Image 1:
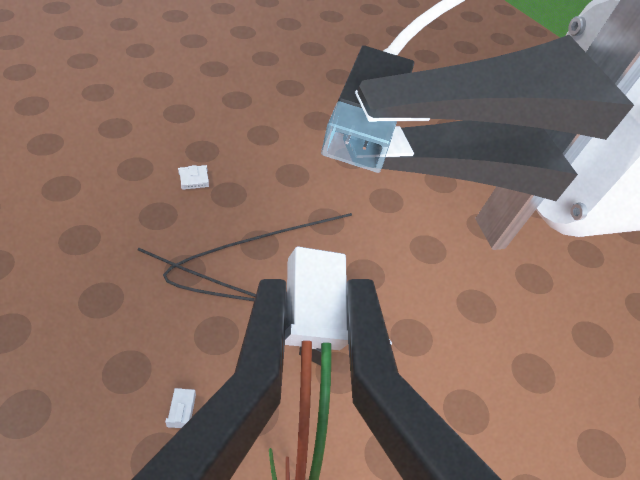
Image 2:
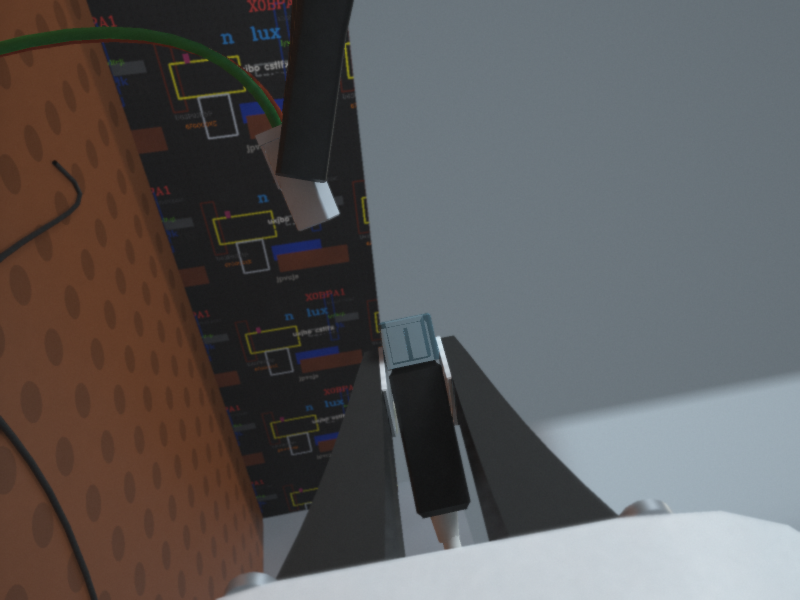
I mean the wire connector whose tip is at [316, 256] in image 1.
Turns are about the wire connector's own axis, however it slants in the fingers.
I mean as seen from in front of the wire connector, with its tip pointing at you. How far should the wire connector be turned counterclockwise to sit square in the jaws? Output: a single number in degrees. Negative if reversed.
-19
